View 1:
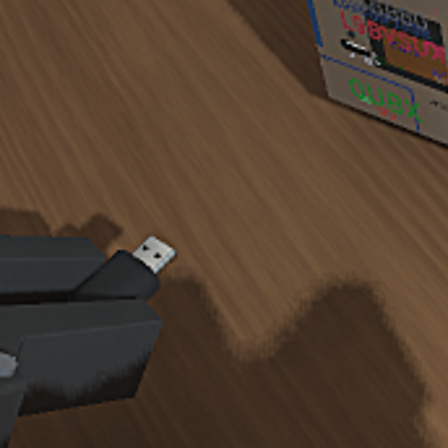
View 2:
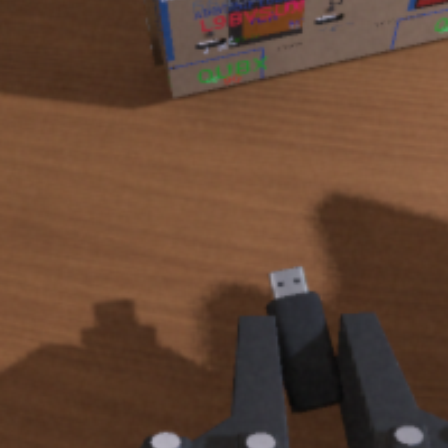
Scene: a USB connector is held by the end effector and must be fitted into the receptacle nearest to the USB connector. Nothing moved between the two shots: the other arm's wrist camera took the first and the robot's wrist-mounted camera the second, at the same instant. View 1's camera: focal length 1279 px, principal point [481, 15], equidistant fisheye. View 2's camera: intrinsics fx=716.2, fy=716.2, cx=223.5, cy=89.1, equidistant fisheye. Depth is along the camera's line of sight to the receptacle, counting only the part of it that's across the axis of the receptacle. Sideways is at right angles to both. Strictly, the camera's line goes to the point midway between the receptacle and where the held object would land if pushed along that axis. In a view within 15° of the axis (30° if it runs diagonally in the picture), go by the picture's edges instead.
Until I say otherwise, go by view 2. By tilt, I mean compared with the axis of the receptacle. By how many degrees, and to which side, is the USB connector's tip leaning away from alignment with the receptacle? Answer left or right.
3 degrees, right
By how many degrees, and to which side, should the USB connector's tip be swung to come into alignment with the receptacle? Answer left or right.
3 degrees, left
